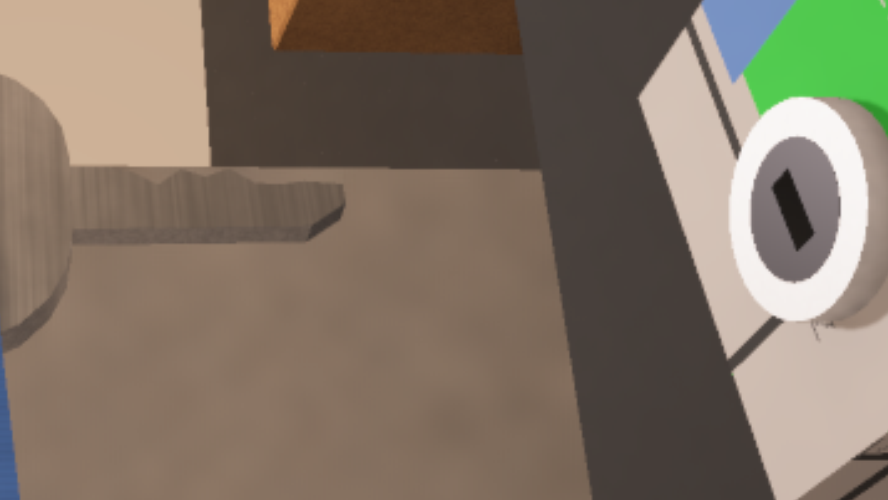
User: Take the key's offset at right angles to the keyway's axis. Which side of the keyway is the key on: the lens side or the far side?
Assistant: the lens side

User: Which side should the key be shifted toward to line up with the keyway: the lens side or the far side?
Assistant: the far side

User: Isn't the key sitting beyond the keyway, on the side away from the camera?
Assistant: No

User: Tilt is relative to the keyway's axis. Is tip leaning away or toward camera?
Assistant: toward
